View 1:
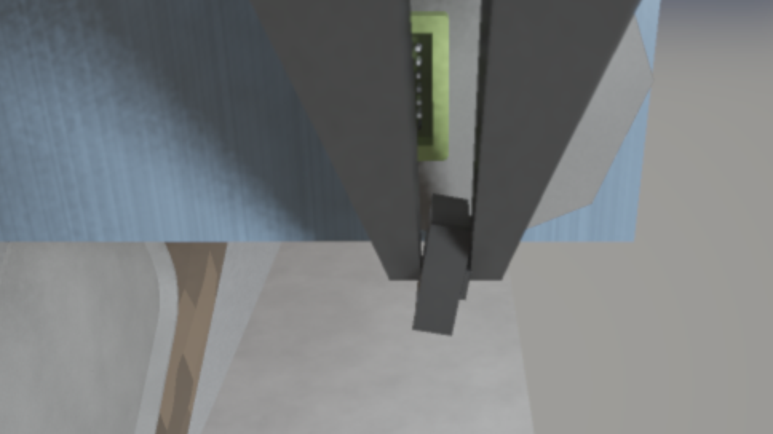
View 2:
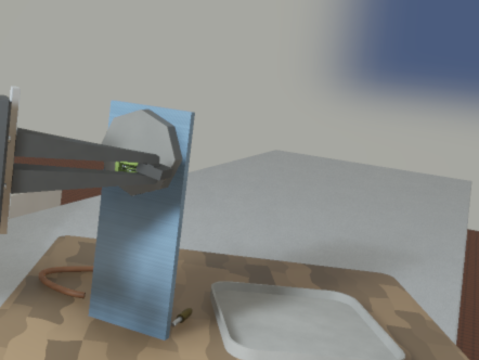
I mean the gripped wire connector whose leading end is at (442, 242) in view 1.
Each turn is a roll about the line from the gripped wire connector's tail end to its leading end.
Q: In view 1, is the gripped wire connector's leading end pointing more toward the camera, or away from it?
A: Away
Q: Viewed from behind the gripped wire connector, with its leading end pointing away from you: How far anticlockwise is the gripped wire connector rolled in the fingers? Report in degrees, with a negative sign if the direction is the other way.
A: -10.1
